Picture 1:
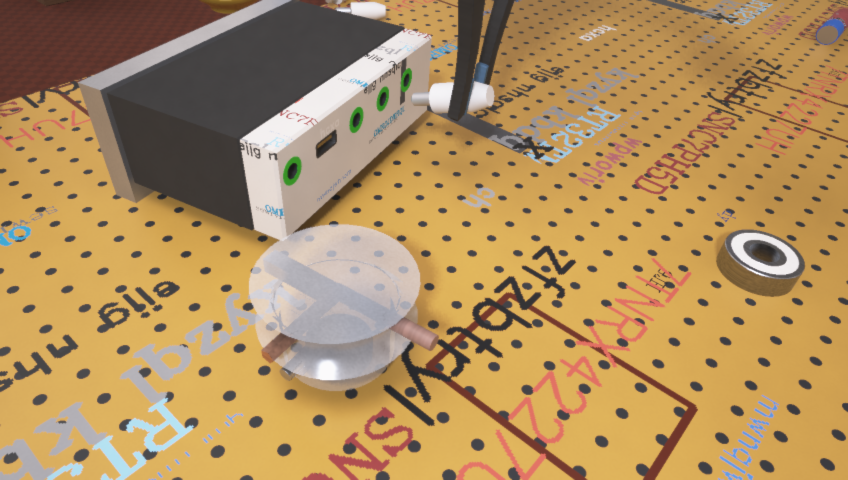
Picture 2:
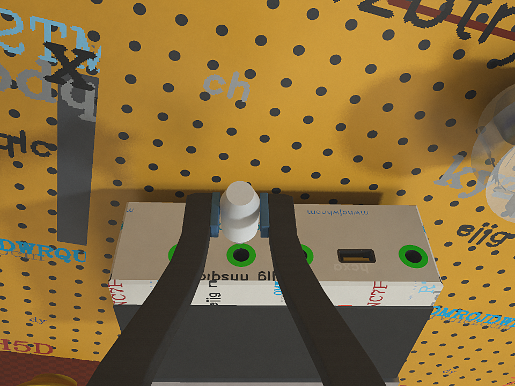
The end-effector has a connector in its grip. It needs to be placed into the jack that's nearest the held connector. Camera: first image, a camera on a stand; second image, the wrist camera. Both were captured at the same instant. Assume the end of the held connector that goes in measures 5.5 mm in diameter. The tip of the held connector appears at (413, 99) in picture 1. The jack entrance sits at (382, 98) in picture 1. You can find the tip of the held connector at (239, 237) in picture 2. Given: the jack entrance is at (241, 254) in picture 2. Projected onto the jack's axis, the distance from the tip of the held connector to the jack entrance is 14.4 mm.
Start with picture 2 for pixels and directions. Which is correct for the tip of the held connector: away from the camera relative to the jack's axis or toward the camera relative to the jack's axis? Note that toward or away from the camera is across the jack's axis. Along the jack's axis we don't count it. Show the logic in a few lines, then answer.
Picture 2: leading end at (239, 237), jack at (241, 254)
Picture 1: leading end at (413, 99), jack at (382, 98)
Let g be the gap along the axis, d the offset away from picture 2's camera, and s the offset to the right in picture 2
s ≈ -0.7 mm
In picture 2 it looks 5.9 mm out along the axis: 0.6 g + 0.8 d = 5.9
In picture 1 it looks 12.4 mm out along the axis: 0.9 g + 0.22 d - 0.38 s = 12.4
Solving: g = 14.3 mm, d = -3.4 mm
So: Toward
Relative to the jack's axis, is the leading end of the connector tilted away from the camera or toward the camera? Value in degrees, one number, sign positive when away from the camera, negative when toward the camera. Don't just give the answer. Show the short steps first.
If it were straight, the connector would be seen about 39° from end-on
It's seen about 21° from end-on
Its back end leans 39 - 21 = 18° toward the camera, so its leading end points away from the camera
So: +18
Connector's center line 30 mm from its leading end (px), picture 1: (478, 96)
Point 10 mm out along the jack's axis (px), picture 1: (403, 104)
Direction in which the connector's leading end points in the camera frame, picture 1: [-0.86, -0.08, 0.51]
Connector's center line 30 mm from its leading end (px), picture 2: (240, 200)
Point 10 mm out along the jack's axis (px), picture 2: (241, 237)
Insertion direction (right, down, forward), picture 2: [-0.03, 0.70, 0.71]
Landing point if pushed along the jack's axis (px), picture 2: (239, 262)
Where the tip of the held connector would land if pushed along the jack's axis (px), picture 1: (383, 91)
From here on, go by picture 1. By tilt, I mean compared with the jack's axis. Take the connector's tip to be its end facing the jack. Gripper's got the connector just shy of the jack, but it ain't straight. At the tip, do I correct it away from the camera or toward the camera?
Toward
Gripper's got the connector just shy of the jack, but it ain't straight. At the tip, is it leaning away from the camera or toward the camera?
Away
